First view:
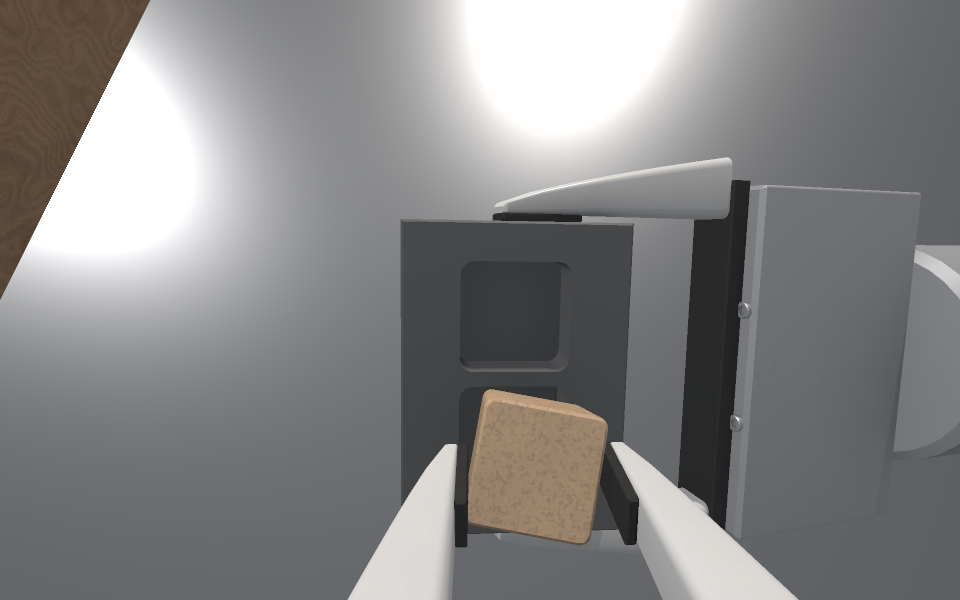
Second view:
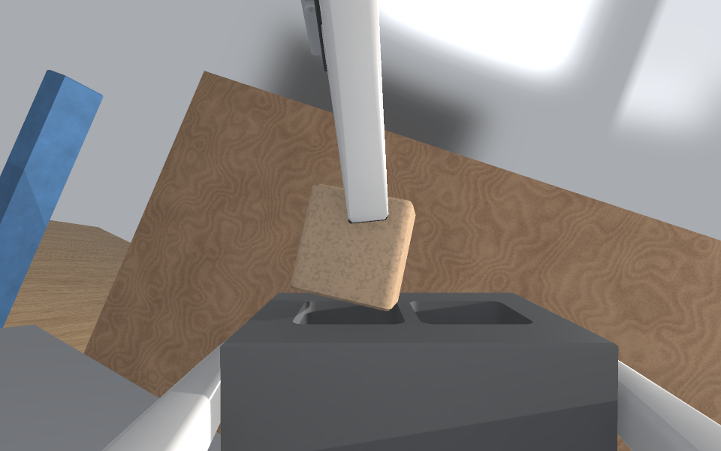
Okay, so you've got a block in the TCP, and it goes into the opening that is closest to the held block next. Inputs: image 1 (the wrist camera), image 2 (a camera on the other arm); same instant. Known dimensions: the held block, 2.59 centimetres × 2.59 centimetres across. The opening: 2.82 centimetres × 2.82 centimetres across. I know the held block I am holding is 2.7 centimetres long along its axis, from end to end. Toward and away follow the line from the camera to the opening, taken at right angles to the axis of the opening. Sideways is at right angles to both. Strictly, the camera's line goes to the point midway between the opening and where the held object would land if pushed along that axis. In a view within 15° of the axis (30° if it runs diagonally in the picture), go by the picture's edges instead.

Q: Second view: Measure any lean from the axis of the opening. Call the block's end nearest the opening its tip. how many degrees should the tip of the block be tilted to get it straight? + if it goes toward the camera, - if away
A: -4°
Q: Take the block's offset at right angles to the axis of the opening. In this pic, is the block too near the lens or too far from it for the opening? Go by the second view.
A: Too near
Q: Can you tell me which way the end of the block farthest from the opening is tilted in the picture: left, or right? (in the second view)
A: Right
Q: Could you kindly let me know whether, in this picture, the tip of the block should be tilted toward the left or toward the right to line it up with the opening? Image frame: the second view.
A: The tip should be tilted toward the right.
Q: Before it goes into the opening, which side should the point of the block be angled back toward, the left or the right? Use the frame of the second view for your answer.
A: It should be angled back toward the right.
